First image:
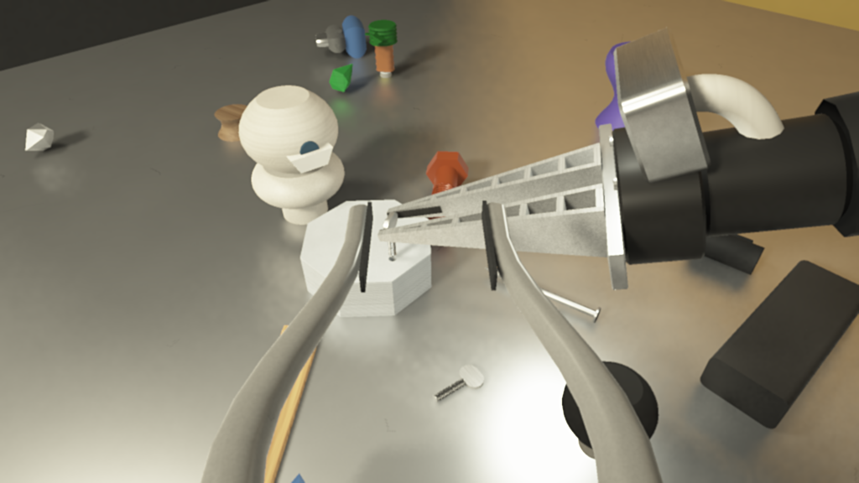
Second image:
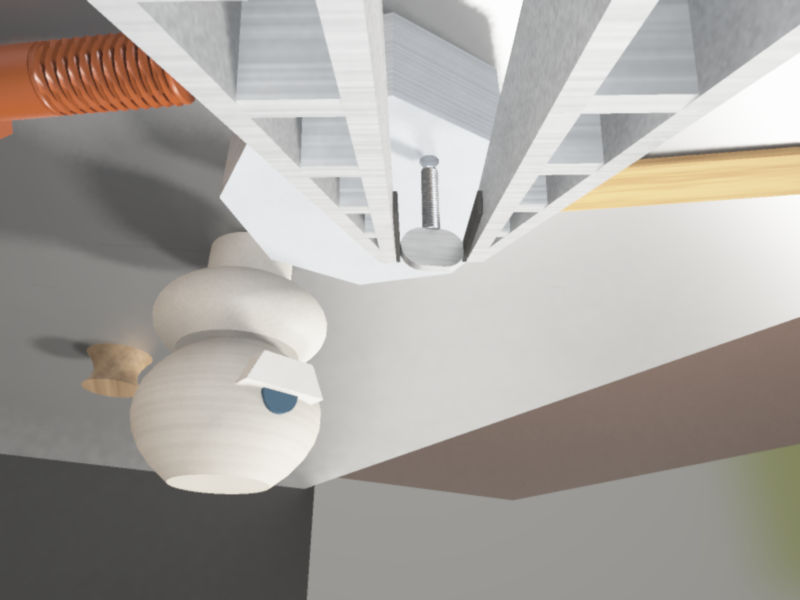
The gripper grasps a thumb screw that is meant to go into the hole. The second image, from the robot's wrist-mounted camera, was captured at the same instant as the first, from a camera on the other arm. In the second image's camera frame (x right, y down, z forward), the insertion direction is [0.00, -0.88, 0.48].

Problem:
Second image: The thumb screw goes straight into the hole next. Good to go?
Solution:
Yes. It's lined up and straight, so guide it straight in.

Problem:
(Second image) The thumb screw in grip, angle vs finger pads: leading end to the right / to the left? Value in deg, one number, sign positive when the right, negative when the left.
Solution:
0
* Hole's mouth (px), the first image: (392, 258)
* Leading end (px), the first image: (392, 254)
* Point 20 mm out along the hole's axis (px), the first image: (390, 229)
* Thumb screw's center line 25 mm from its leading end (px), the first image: (389, 217)
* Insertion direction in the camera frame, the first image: [0.02, 0.76, 0.65]
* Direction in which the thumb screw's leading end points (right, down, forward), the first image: [0.01, 0.76, 0.65]
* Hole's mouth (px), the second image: (429, 161)
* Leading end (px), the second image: (429, 171)
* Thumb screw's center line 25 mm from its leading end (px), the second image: (432, 265)
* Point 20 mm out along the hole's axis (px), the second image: (431, 234)
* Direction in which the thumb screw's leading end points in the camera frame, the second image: [0.00, -0.88, 0.48]
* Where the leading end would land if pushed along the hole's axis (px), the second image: (429, 161)
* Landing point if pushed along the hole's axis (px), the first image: (392, 258)

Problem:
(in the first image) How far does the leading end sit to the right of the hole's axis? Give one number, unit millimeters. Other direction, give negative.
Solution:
0.1
